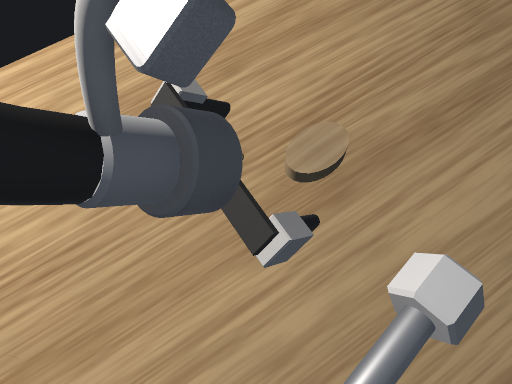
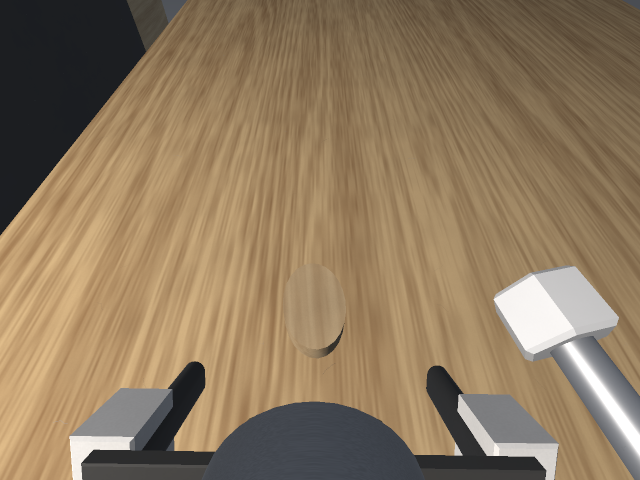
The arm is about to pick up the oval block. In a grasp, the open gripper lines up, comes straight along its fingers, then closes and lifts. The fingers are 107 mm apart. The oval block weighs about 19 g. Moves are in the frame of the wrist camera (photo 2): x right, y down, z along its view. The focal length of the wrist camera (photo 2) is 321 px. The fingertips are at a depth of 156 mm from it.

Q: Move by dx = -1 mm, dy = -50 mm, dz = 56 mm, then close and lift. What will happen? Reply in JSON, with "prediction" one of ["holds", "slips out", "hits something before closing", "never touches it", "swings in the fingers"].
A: {"prediction": "never touches it"}

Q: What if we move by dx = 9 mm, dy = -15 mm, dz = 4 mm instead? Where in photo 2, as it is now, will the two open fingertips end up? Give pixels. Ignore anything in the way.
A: (227, 343) and (441, 347)

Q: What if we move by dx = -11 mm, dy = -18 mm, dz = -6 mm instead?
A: (177, 343) and (406, 347)

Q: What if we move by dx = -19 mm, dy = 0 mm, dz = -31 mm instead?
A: (127, 411) and (402, 415)

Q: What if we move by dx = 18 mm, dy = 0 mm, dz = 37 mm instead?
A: (257, 350) and (435, 353)

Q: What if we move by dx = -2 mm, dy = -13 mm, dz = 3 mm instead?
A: (204, 347) and (420, 351)

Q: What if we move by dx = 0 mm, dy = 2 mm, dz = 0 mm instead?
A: (205, 381) and (426, 385)
